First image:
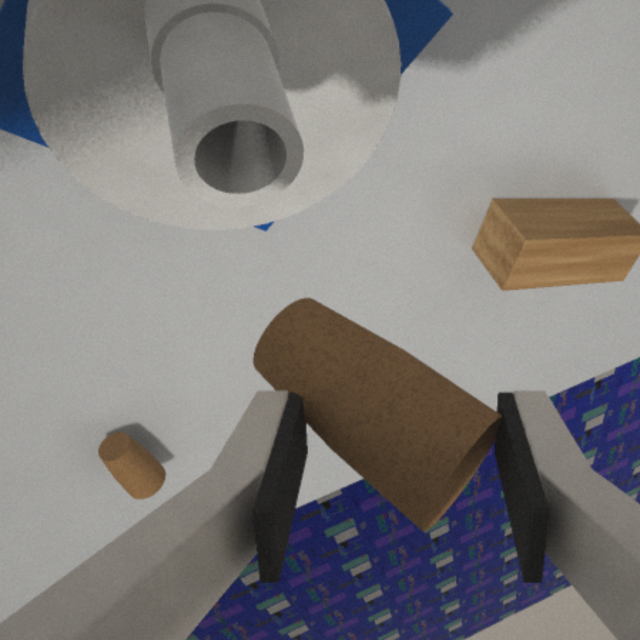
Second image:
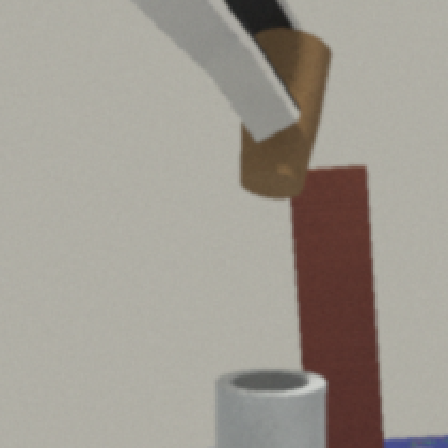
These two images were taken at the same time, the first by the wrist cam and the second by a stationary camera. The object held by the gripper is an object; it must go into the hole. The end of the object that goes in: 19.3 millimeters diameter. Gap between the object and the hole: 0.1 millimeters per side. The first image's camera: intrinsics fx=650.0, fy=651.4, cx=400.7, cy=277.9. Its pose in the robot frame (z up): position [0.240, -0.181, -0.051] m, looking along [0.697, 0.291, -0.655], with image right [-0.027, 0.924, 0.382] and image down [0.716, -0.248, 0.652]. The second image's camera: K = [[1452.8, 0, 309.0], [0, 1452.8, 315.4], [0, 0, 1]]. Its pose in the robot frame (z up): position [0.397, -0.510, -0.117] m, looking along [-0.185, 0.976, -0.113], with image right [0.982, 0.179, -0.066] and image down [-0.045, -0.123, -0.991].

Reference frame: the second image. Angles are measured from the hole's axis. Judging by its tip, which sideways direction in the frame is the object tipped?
Left
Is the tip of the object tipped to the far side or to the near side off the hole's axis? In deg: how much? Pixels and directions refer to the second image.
Near side, 32°
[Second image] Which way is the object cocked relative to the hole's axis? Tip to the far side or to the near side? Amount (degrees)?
Near side, 32°
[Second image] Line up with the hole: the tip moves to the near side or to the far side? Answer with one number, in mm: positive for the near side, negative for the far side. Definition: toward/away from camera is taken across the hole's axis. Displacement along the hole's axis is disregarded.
0.1
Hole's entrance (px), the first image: (241, 158)
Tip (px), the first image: (287, 335)
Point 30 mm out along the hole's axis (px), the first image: (266, 258)
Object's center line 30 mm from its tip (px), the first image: (426, 443)
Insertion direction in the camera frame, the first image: [-0.31, -0.73, 0.61]
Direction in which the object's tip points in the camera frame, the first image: [-0.77, -0.52, 0.37]
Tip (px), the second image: (271, 185)
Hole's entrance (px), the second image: (270, 381)
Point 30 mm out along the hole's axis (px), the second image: (270, 261)
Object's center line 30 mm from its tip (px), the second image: (286, 76)
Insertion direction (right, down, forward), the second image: [-0.01, 0.98, 0.20]
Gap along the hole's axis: 48.4 mm
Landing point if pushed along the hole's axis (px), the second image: (270, 381)
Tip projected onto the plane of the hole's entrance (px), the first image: (241, 158)
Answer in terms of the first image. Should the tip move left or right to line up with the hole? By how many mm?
Left, 0.1 mm
